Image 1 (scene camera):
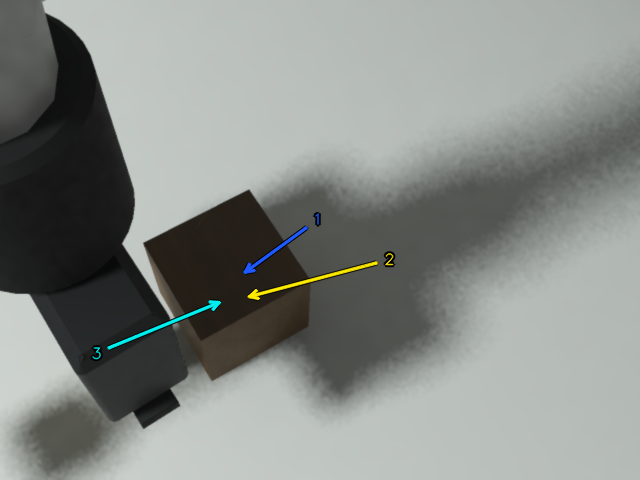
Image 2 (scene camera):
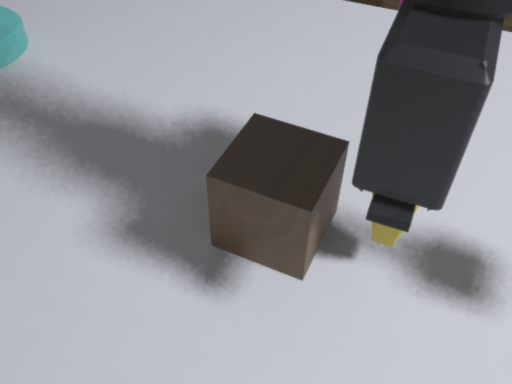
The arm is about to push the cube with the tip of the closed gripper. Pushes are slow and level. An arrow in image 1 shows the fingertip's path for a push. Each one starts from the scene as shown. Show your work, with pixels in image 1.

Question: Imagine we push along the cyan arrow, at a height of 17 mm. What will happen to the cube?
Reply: Center of mass: (230, 286)
Path: (108, 347) to (219, 302)
The line of the push goes through the center of mass.
That leaves almost no lever to turn it.
Answer: It slides along with almost no turn.

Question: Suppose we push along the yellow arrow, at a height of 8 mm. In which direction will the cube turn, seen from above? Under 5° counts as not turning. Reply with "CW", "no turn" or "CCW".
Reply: Center of mass: (230, 286)
Path: (376, 262) to (249, 296)
Looking along the push, its line passes 1 mm right of the center of mass.
That leaves almost no lever to turn it.
Answer: no turn
